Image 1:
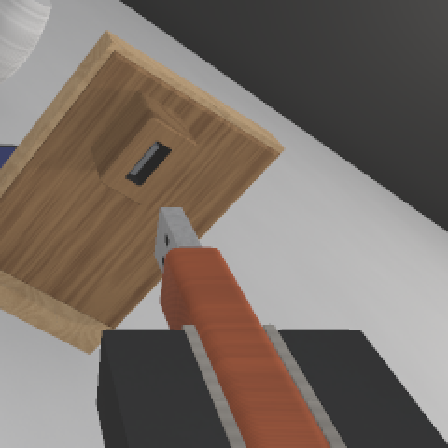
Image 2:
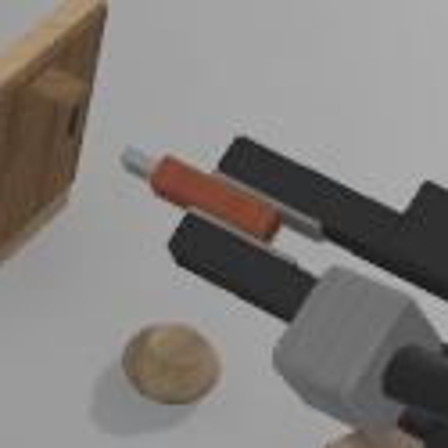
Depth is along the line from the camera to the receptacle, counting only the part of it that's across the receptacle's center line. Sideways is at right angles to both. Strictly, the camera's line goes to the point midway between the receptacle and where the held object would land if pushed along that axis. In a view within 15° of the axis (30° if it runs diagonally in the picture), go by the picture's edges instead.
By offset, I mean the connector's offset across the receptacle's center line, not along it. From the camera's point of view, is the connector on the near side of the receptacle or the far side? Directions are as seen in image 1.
The far side.

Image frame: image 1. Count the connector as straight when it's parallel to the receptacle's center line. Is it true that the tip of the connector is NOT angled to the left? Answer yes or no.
no

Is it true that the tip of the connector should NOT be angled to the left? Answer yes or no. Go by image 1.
yes

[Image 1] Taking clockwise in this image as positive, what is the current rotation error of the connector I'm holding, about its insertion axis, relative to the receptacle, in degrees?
-32°

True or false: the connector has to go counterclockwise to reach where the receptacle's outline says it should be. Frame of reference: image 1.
False.

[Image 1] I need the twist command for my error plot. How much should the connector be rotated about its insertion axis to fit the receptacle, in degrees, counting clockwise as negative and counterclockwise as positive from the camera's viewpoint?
-32°

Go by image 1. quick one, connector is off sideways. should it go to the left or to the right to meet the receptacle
to the right

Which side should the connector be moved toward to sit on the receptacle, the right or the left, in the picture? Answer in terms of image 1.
right
